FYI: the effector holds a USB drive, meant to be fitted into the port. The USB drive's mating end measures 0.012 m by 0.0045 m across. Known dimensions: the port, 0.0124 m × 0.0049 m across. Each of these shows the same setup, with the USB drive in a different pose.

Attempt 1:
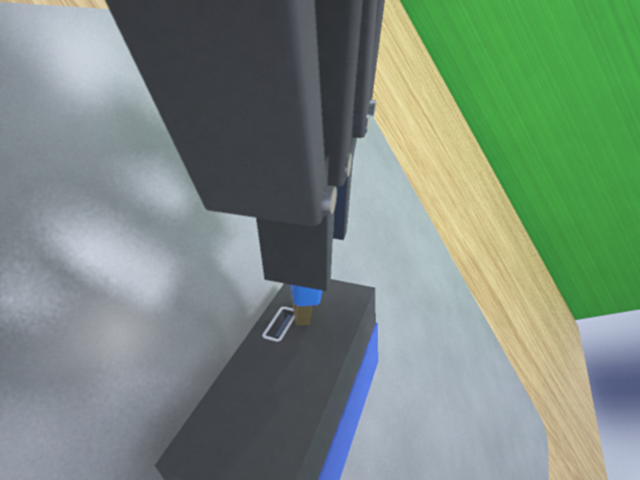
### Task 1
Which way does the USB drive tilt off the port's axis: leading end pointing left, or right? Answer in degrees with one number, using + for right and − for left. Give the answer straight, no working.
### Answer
-11
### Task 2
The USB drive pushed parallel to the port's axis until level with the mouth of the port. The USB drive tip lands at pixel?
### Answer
(300, 313)
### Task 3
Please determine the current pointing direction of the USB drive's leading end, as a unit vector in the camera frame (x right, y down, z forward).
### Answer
[-0.10, 0.78, 0.61]

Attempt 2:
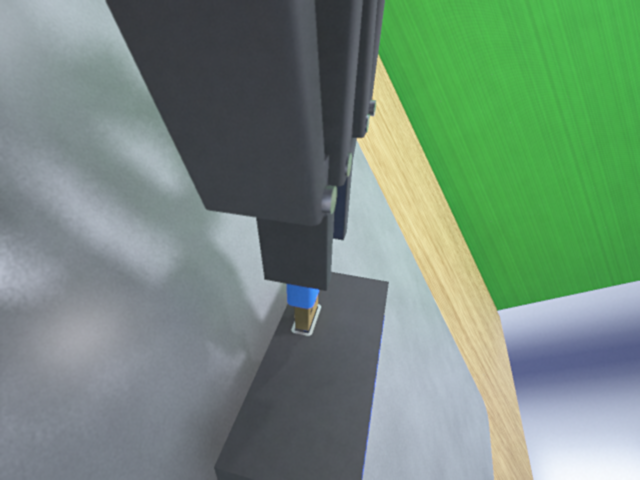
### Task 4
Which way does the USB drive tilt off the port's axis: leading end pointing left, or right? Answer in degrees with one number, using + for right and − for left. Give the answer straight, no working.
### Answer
0
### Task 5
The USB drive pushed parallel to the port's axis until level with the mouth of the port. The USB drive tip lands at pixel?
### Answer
(306, 317)
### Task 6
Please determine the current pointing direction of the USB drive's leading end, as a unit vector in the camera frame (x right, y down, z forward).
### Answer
[-0.01, 0.83, 0.56]

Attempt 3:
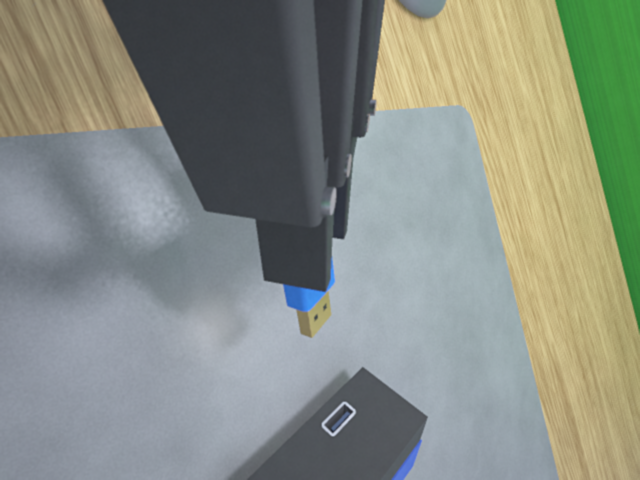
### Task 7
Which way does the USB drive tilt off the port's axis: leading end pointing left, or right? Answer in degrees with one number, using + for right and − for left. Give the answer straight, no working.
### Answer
8
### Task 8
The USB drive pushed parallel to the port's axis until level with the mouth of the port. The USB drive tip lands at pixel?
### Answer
(314, 413)
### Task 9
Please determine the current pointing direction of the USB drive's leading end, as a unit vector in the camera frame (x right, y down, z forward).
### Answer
[0.12, 0.88, 0.46]

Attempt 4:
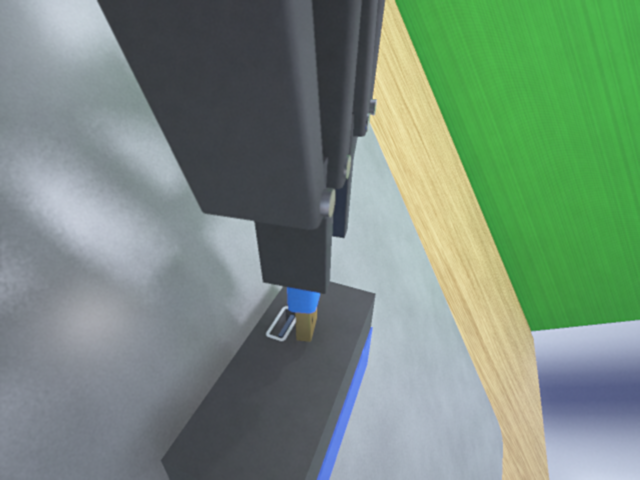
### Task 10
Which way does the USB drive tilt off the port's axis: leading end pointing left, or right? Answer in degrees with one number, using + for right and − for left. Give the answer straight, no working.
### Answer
1
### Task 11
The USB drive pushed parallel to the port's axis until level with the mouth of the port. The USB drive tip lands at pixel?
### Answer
(307, 334)
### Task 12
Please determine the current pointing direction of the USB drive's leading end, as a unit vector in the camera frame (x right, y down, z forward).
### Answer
[0.01, 0.91, 0.42]

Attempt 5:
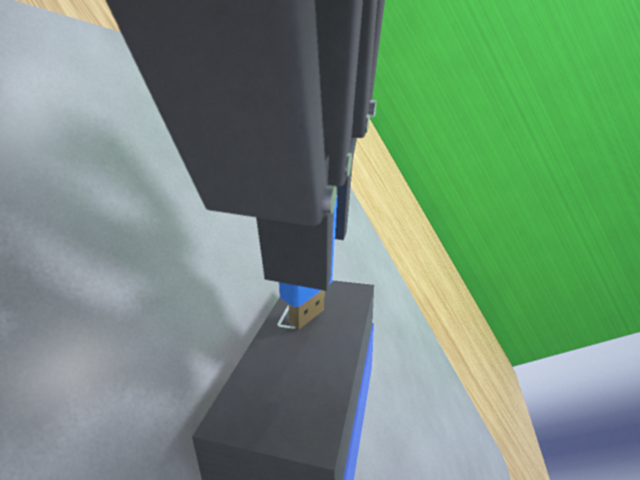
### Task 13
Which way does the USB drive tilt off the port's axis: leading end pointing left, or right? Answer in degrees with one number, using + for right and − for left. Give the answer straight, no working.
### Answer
-1
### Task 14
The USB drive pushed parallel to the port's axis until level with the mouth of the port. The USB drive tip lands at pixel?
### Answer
(306, 320)
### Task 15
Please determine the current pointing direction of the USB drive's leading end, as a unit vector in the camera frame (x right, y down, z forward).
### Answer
[-0.01, 0.83, 0.56]

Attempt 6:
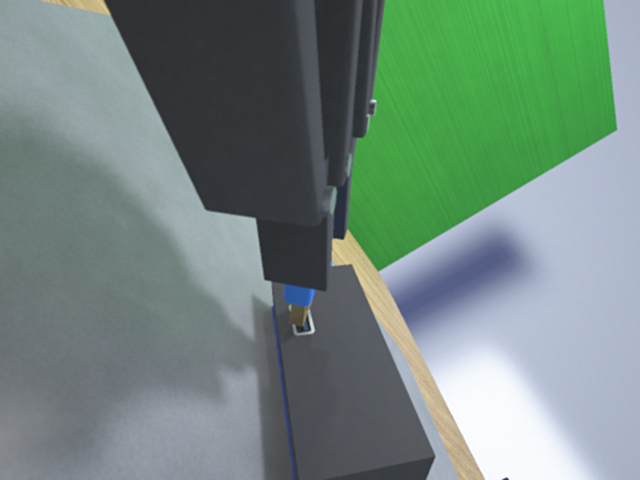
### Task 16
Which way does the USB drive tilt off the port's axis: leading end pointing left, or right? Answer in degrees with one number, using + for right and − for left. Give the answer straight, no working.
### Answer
-4
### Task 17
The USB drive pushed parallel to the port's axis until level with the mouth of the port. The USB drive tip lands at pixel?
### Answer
(301, 318)
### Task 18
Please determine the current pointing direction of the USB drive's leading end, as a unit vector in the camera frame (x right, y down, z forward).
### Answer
[-0.09, 0.79, 0.61]

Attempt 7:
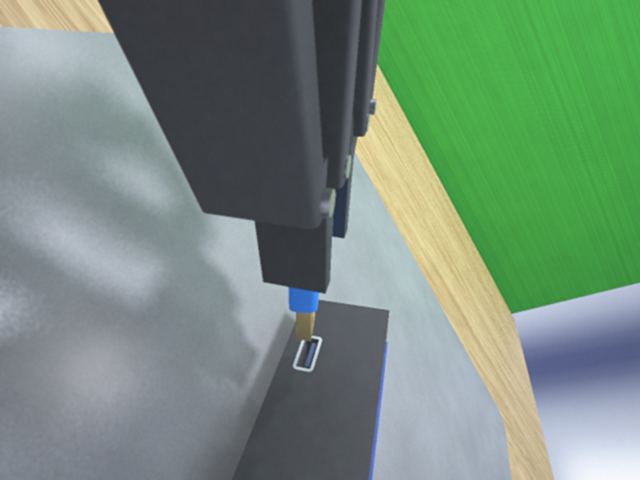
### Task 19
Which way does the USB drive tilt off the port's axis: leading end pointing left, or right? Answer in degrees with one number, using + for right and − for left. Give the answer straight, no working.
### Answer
-3
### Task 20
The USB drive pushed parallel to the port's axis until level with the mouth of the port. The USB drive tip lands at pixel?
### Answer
(307, 352)
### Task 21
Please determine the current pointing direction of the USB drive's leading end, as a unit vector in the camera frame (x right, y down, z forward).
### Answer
[-0.01, 0.90, 0.43]

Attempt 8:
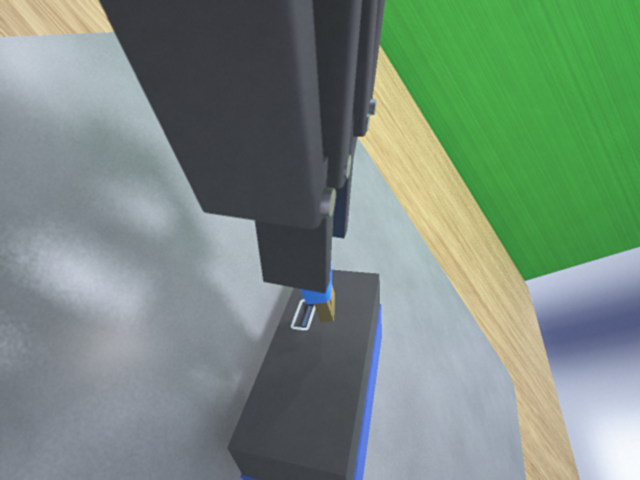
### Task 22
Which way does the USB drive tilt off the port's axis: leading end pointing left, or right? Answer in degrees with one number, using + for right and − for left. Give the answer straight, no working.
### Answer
8
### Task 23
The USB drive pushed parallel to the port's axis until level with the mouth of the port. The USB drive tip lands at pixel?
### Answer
(330, 327)
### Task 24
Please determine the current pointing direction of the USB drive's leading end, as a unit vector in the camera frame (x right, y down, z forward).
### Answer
[0.24, 0.76, 0.61]
